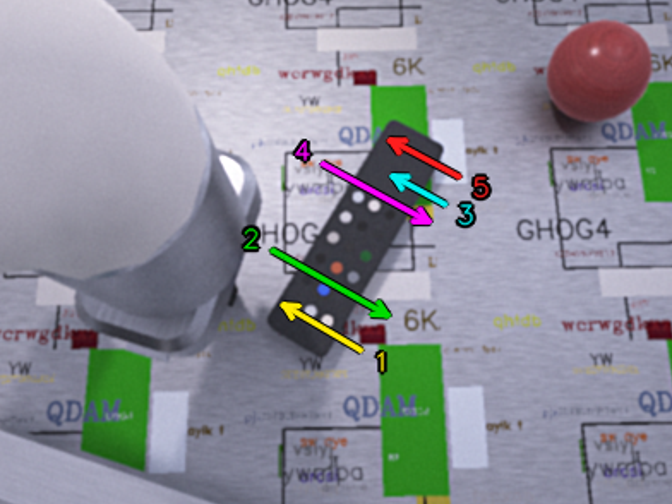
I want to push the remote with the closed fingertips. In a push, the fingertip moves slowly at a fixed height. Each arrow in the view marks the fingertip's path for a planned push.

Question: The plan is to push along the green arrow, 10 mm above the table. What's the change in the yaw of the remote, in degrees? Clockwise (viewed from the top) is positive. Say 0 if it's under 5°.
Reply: -44
